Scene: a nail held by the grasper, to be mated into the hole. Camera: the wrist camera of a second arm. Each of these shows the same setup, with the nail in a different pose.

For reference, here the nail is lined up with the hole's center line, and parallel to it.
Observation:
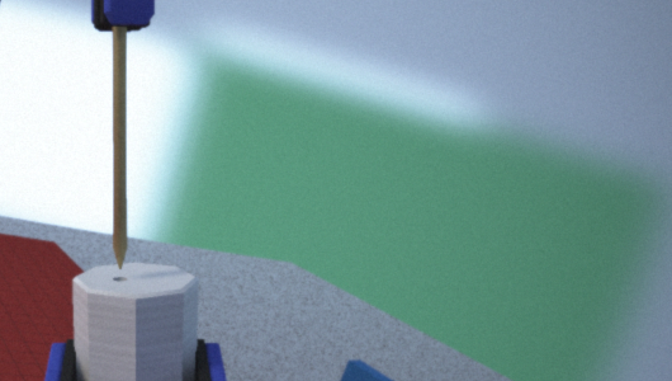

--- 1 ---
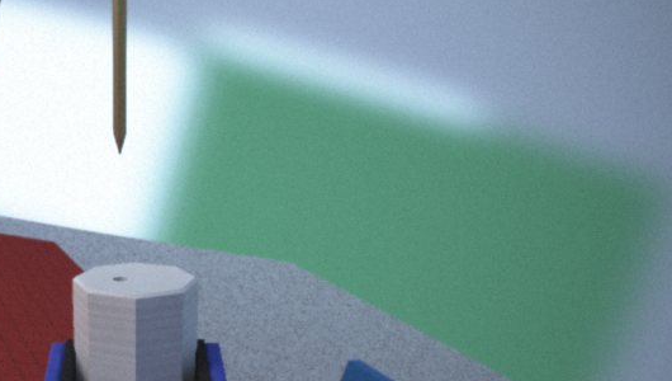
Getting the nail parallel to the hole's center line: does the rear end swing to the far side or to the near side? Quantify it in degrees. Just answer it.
0°
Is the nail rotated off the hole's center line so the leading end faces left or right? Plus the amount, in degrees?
0°
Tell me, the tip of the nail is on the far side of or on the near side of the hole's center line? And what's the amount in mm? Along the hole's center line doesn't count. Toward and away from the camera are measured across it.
Near side, 0.1 mm
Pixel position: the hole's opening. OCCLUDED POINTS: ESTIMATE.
(120, 279)

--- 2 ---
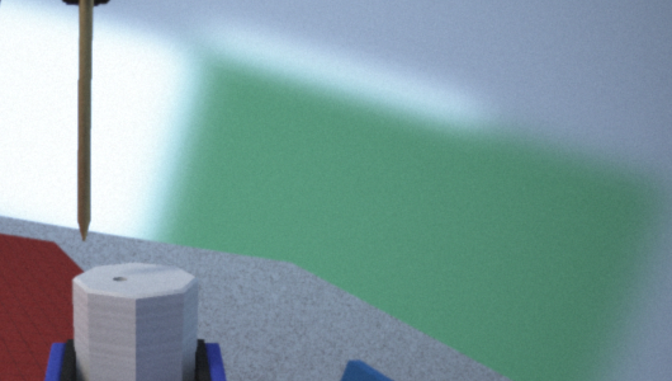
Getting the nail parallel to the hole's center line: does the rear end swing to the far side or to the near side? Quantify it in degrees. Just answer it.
Far side, 4°
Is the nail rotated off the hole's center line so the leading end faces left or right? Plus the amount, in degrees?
Left, 1°
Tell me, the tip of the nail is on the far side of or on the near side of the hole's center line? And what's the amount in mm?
Far side, 1.9 mm
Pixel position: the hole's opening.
(120, 279)

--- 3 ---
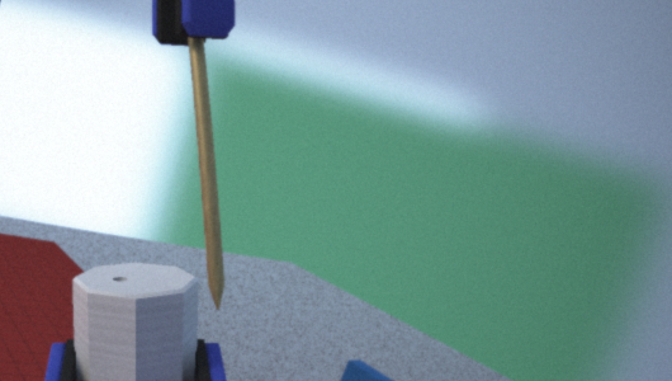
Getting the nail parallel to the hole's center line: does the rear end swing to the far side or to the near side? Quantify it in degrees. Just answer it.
Near side, 15°
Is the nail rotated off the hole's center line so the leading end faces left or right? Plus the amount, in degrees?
Right, 4°
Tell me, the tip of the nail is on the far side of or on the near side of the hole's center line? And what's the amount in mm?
Near side, 20.8 mm
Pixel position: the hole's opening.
(120, 279)

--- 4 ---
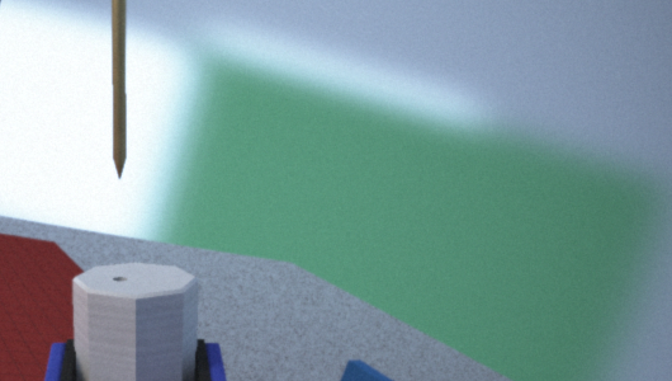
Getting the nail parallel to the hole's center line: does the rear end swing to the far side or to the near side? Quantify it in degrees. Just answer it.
Near side, 1°
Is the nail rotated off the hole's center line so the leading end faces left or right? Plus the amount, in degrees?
0°
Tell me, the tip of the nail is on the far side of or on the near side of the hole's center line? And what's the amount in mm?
Near side, 0.1 mm
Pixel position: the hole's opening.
(120, 279)
